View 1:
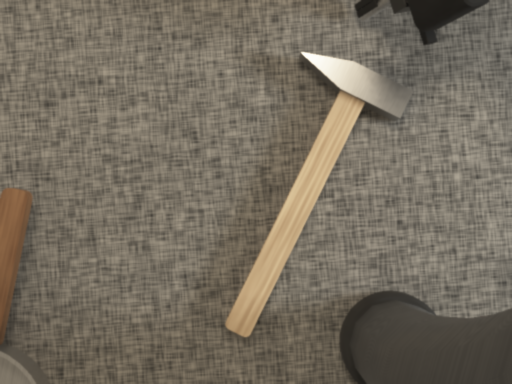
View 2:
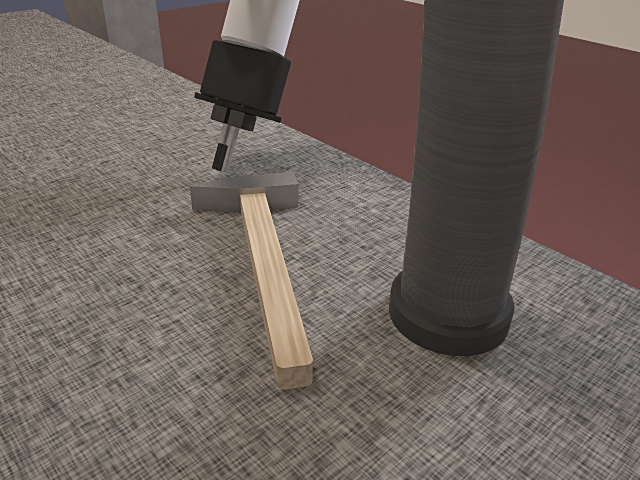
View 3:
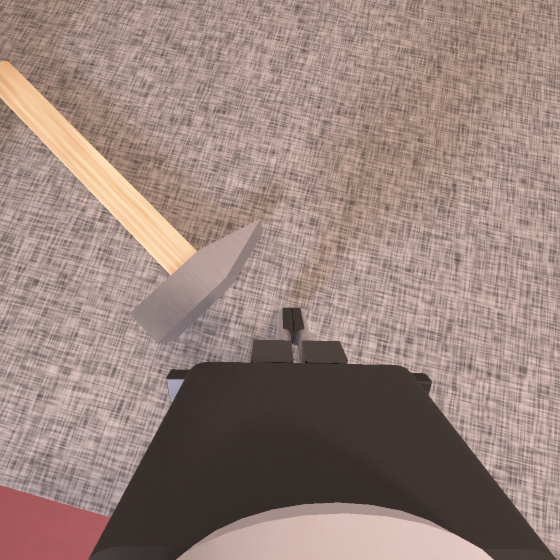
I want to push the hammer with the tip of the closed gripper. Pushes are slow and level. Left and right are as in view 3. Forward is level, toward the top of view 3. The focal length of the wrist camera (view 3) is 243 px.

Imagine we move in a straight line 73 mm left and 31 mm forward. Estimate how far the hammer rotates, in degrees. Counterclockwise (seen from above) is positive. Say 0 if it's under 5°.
0
